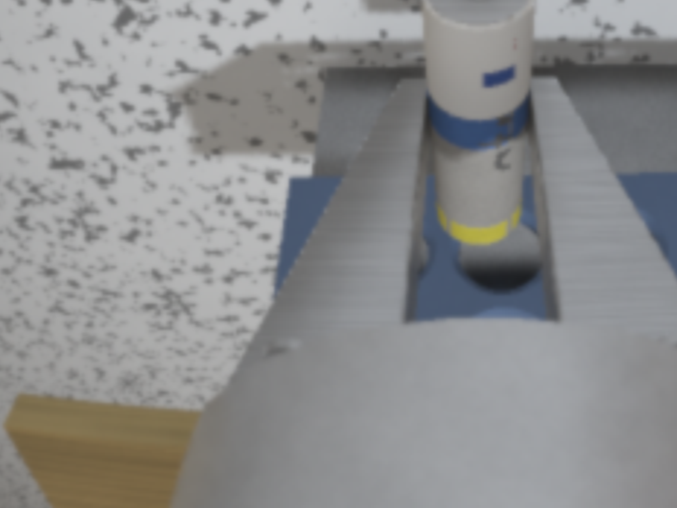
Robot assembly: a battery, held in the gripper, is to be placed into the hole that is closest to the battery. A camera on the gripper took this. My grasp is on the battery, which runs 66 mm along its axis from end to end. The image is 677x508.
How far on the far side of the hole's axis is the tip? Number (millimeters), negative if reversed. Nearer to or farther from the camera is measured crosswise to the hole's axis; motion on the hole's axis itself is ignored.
+0.6
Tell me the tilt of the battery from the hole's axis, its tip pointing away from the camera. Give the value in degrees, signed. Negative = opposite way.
0
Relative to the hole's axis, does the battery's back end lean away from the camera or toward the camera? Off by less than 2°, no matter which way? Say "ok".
ok
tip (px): (478, 208)
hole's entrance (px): (501, 248)
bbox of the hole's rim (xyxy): [458, 212, 544, 286]
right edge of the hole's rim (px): (545, 248)
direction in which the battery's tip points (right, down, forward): [0.00, 0.63, 0.78]
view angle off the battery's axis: 32°
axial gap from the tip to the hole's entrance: 16.4 mm
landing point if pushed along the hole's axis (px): (479, 245)
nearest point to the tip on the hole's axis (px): (503, 211)
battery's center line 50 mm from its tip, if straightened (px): (477, 51)
